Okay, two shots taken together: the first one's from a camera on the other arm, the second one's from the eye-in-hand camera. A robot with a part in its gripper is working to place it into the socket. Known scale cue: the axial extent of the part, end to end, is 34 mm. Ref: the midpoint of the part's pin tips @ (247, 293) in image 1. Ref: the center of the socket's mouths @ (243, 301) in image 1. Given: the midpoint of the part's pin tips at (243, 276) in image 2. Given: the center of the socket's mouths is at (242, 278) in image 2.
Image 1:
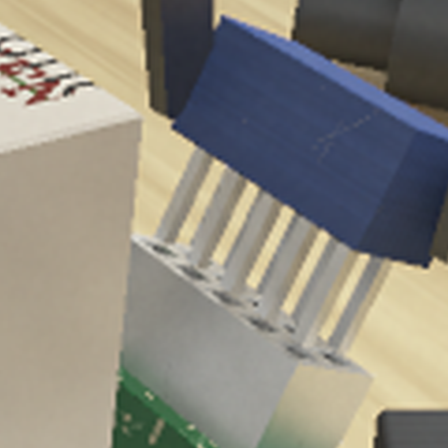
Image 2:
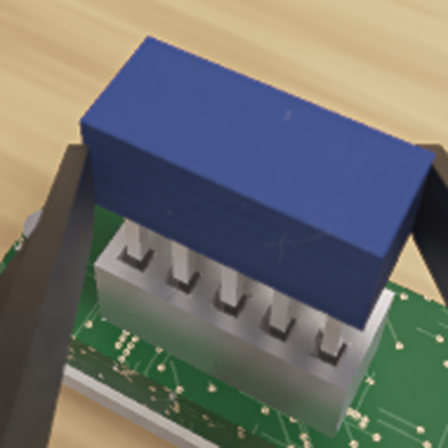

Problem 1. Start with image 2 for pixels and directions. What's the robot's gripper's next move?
It's lined up and straight, so slide it straight in.
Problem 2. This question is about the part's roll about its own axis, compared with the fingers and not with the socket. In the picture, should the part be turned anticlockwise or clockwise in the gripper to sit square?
anticlockwise
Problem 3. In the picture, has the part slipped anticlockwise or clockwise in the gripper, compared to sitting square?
clockwise
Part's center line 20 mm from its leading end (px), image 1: (307, 171)
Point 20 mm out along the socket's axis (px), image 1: (303, 179)
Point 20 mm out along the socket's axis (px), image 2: (248, 202)
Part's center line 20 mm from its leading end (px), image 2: (250, 200)
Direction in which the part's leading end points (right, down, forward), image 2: [0.00, 0.65, 0.76]
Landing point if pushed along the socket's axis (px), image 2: (243, 281)
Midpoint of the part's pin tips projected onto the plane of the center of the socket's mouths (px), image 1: (243, 301)
